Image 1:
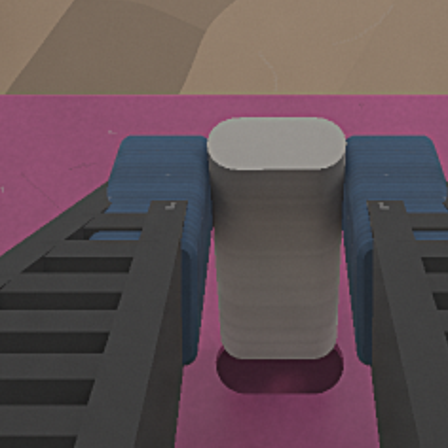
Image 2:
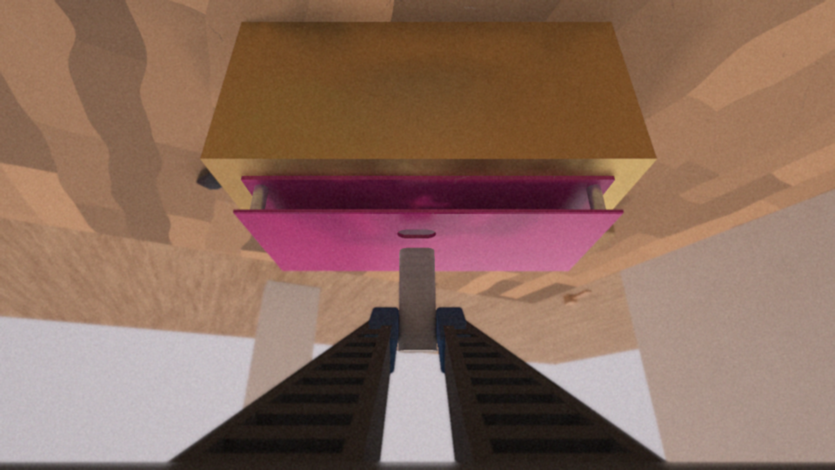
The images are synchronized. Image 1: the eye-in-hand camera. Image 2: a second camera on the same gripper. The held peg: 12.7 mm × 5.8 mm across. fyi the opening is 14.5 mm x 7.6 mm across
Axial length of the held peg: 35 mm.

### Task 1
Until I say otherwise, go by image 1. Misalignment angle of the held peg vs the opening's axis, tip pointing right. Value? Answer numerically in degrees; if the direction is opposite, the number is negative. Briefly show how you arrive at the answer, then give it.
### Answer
Tip at (278, 334)
30 mm back along its center line: (276, 177)
If it were straight, that would be at (279, 177)
The difference has a component of 2.1 px left
At about 10.6 px/mm, that's 2.1 / 10.6 = 0.2 mm
Its rear end leans asin(0.2 / 30) = 0° that way
=> 0
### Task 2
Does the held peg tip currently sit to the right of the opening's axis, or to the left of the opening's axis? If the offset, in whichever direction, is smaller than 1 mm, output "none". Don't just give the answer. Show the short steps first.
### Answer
Tip at (278, 334), opening at (279, 362)
Gap along the axis ≈ 7.0 mm
Pushed straight in, it lands at (278, 365)
Its miss has a component of 1.2 px left
Scale that way ≈ 8.85 px/mm
Offset = 1.2 / 8.85 = 0.1 mm
=> none
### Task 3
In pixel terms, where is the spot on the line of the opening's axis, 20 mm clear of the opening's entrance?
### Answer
(280, 269)
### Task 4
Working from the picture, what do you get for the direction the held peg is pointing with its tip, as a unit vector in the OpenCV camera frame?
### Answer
[0.01, 0.73, 0.69]
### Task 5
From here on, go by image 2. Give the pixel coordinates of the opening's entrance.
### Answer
(416, 234)
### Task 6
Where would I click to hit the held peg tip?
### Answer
(417, 251)
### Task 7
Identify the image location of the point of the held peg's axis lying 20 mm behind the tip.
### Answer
(417, 304)
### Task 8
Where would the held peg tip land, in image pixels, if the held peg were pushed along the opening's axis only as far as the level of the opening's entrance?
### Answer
(417, 233)
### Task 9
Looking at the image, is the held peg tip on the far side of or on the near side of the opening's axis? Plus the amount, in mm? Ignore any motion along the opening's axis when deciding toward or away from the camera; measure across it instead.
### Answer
near side, 0.3 mm
